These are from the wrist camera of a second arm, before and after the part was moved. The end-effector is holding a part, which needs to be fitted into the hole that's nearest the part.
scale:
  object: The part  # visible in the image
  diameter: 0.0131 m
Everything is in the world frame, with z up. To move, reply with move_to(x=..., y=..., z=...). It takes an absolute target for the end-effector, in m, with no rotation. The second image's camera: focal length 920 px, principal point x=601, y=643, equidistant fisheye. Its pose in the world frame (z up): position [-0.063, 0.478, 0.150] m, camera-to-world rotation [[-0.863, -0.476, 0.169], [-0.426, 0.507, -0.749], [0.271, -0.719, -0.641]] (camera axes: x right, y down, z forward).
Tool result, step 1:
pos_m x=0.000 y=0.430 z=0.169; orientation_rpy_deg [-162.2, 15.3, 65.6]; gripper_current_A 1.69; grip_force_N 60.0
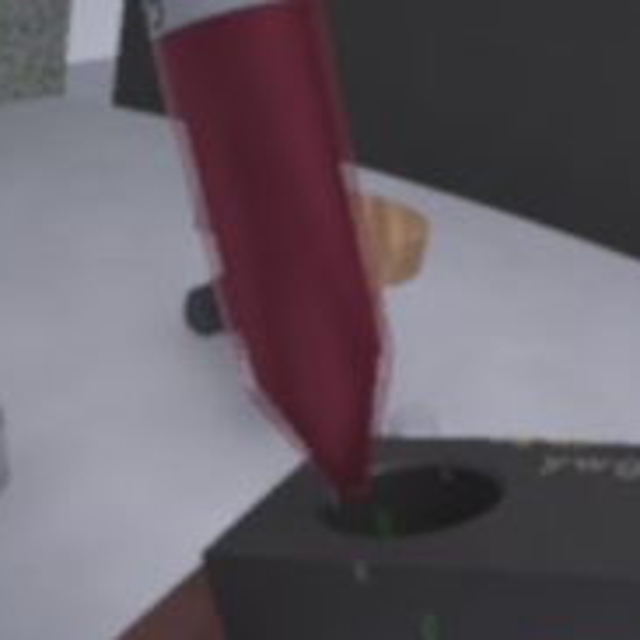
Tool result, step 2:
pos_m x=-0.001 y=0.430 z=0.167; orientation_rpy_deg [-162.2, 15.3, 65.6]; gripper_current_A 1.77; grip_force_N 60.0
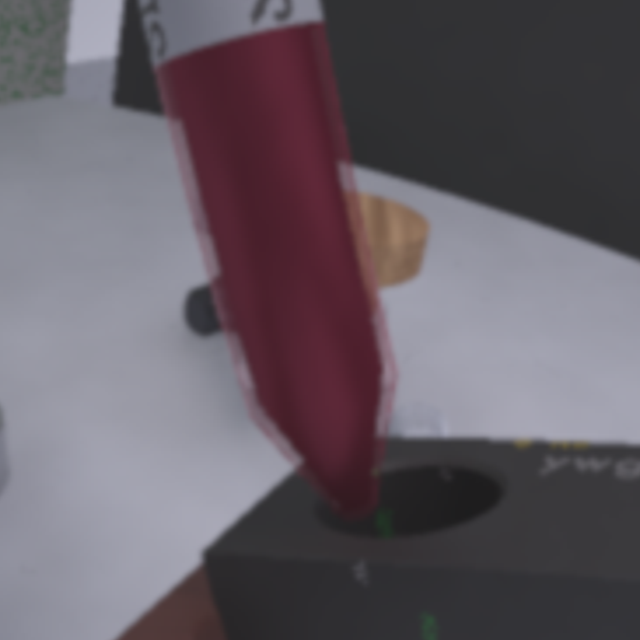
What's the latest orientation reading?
[-162.2, 15.3, 65.6]
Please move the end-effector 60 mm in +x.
move_to(x=0.059, y=0.430, z=0.167)
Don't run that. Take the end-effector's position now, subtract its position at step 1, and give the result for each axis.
x=-0.001 y=0.000 z=-0.002
